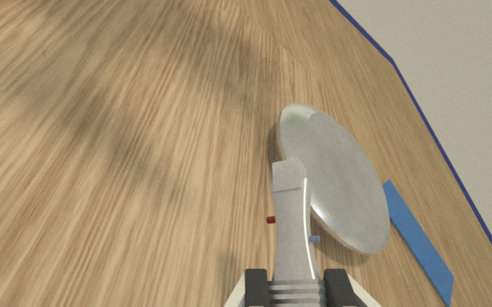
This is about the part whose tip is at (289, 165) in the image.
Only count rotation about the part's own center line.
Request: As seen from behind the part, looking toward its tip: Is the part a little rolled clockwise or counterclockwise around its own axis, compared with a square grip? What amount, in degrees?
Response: Counterclockwise, 24 degrees

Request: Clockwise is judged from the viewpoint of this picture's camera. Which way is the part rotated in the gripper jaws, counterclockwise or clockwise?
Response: Counterclockwise

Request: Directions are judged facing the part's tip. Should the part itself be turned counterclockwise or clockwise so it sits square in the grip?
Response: Counterclockwise
